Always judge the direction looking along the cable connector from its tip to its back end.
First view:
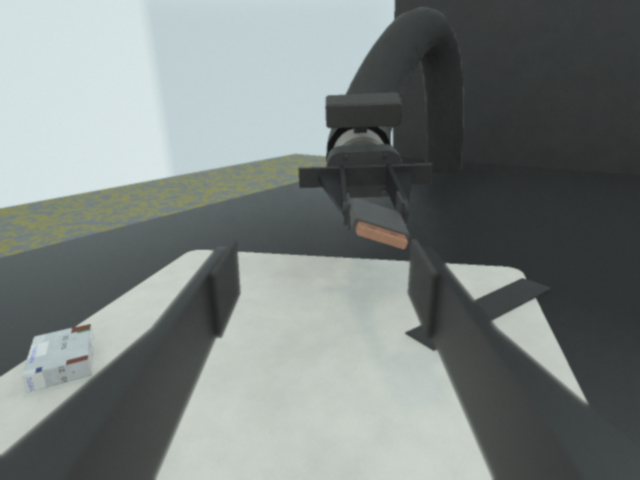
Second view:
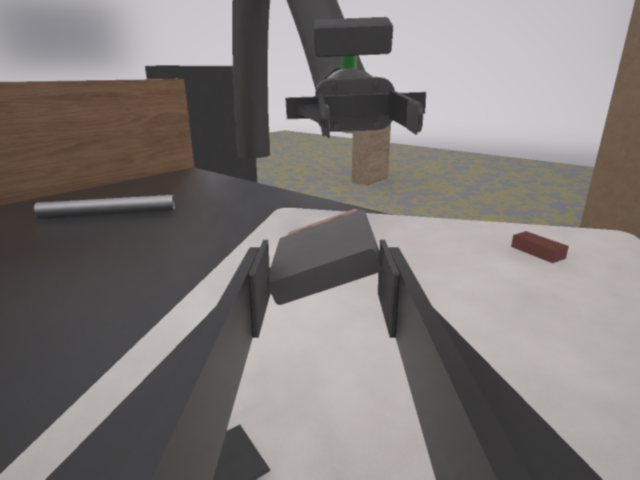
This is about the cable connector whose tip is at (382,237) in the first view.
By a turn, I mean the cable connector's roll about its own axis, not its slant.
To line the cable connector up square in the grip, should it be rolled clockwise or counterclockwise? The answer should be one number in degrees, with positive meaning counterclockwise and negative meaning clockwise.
+20
